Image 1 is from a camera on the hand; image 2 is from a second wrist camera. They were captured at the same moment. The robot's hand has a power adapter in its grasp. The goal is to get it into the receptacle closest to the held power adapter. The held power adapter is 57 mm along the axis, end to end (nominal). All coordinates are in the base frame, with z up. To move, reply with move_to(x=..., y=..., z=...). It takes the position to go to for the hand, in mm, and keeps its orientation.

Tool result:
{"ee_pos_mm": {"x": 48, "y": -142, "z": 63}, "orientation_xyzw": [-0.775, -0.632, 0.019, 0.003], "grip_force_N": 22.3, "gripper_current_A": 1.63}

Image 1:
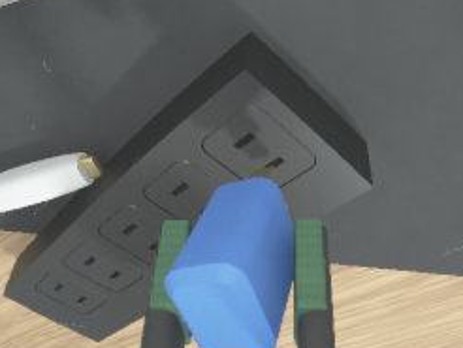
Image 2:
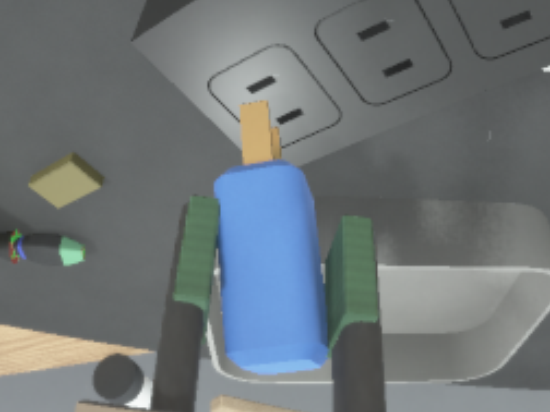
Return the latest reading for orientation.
[-0.775, -0.632, 0.019, 0.003]
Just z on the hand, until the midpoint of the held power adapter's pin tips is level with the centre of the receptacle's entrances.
move_to(x=48, y=-142, z=52)
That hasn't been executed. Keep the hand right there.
move_to(x=48, y=-142, z=63)
